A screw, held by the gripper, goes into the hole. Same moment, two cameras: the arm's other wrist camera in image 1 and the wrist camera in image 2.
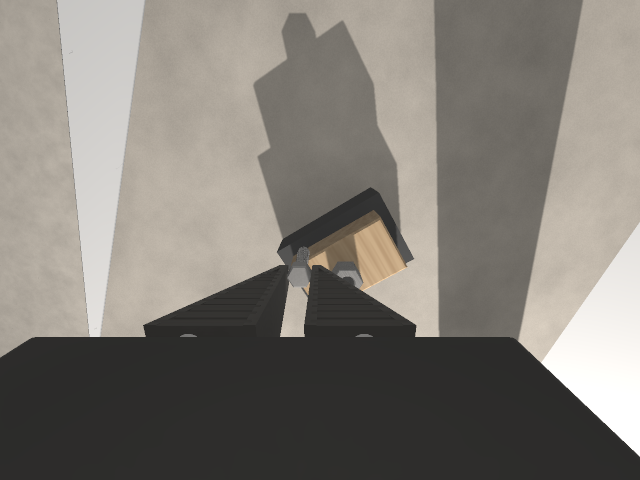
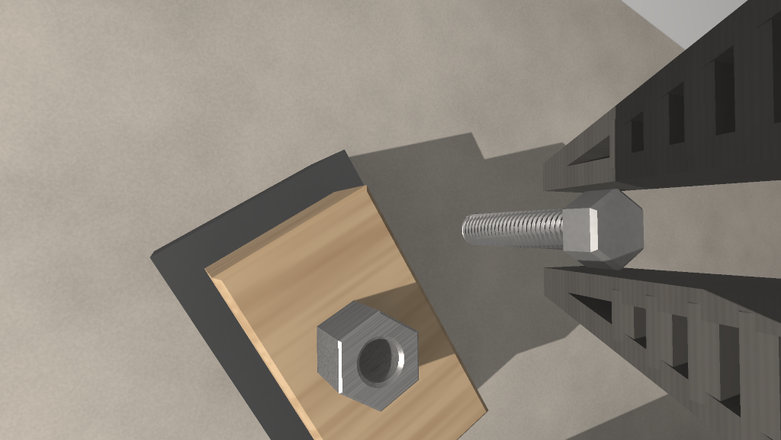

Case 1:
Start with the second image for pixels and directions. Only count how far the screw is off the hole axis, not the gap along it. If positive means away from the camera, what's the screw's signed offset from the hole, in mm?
+12 mm
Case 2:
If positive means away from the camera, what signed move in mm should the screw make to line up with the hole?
-12 mm
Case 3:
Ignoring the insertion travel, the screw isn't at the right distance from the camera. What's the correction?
Bring it closer to the camera.
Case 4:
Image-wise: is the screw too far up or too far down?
Too far up
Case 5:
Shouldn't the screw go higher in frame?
No
